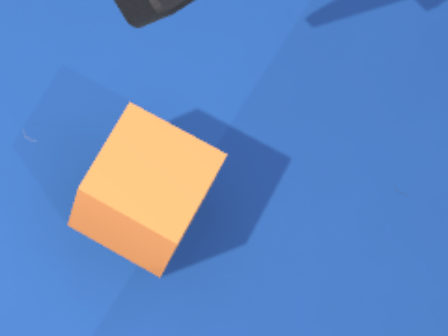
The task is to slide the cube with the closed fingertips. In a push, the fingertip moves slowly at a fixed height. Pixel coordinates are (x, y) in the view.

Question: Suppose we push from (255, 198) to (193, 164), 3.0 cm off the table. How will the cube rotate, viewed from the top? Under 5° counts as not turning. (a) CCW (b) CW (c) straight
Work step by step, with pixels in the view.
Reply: In the view, it goes mostly left.
The center of mass is at (145, 190). Projected to the push's height, it's at (147, 184).
The push's line passes above the center of mass.
Pushing left, above the center of mass, turns it counterclockwise.
Answer: a
